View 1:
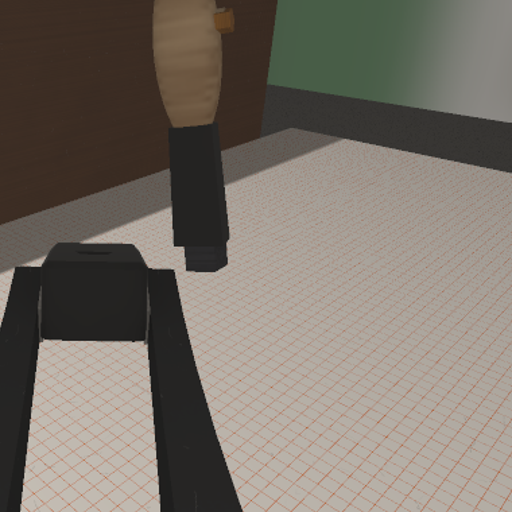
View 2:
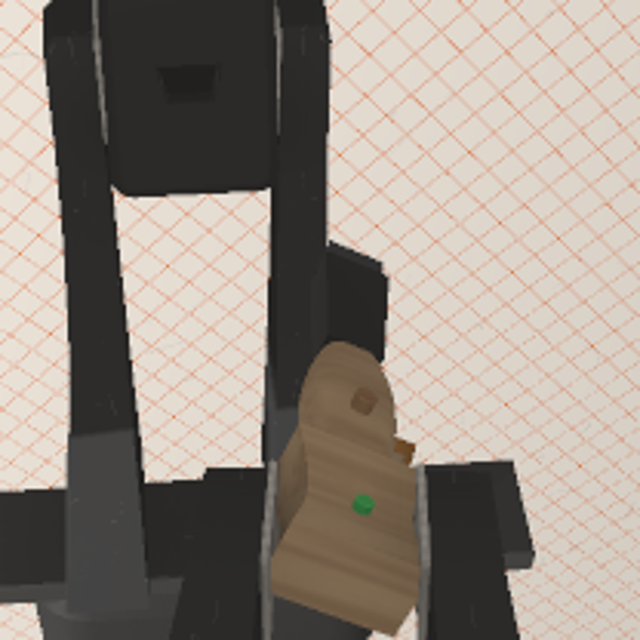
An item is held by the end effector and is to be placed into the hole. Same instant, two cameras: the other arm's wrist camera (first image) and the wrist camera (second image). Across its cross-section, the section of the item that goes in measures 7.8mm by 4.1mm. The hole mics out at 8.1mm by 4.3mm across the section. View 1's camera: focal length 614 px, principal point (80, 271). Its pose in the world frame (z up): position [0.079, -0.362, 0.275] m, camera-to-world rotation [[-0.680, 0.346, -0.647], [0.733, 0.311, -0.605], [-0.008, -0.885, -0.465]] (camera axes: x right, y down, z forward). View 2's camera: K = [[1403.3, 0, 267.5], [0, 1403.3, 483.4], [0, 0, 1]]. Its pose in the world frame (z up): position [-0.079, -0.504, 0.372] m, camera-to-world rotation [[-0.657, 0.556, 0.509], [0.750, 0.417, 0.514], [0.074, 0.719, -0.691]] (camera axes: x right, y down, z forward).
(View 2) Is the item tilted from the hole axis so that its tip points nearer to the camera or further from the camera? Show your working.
Tip at (349, 262)
50 mm back along its center line: (346, 481)
If it were straight, that would be at (415, 423)
The difference has a component of 39.5 px further from the camera
At about 8.66 px/mm, that's 39.5 / 8.66 = 4.6 mm
Its tail end leans asin(4.6 / 50) = 5° that way, so its tip points nearer to the camera
Answer: nearer
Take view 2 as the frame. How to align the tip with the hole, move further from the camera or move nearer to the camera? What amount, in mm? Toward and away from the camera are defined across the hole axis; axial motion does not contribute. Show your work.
View 2: tip at (349, 262), hole at (189, 84)
View 1: tip at (203, 268), hole at (94, 253)
Let g be the gap along the axis, d the offset away from view 2's camera, and s the offset to the right in view 2
s ≈ 12.7 mm
In view 2 it looks 25.4 mm out along the axis: 0.2 g + 0.96 d - 0.17 s = 25.4
In view 1 it looks -2.5 mm out along the axis: 0.99 g - 0.13 d + 0.04 s = -2.5
Solving: g = 0.7 mm, d = 28.6 mm
Answer: nearer, 28.6 mm
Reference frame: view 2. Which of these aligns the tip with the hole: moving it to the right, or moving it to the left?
left
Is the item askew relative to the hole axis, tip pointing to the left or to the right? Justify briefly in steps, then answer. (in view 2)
Tip at (349, 262)
50 mm back along its center line: (346, 481)
If it were straight, that would be at (415, 423)
The difference has a component of 83.3 px to the left
At about 9.83 px/mm, that's 83.3 / 9.83 = 8.5 mm
Its tail end leans asin(8.5 / 50) = 10° that way, so its tip points to the right
Answer: right
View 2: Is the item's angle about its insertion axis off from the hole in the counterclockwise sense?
No.
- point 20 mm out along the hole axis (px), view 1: (95, 160)
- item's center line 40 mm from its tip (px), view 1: (186, 34)
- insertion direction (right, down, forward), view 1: [-0.01, 0.99, 0.16]
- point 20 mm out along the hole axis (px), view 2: (195, 122)
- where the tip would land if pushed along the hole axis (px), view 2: (349, 261)
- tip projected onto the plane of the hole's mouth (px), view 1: (203, 272)
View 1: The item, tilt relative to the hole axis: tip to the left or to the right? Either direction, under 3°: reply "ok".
right
